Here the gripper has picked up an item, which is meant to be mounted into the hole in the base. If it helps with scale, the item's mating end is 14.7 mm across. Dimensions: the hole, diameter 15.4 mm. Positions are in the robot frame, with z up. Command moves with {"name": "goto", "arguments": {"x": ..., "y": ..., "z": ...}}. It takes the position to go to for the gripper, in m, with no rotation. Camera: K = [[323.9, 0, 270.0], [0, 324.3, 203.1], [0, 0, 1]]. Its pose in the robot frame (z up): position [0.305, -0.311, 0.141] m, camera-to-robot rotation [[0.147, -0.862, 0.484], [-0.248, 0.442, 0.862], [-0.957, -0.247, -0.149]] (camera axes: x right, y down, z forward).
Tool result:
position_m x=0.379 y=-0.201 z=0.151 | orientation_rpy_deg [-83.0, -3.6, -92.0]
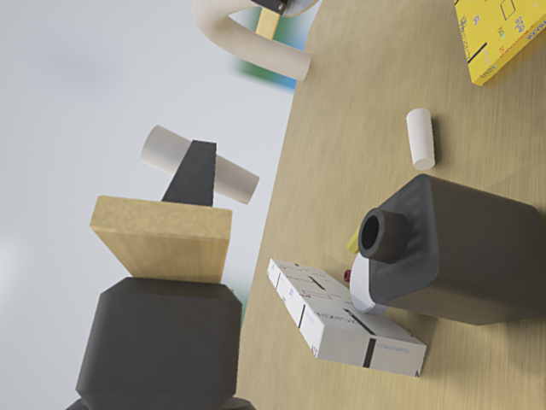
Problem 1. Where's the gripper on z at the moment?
0.151
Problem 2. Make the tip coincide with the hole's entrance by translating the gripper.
{"name": "goto", "arguments": {"x": 0.376, "y": -0.196, "z": 0.097}}
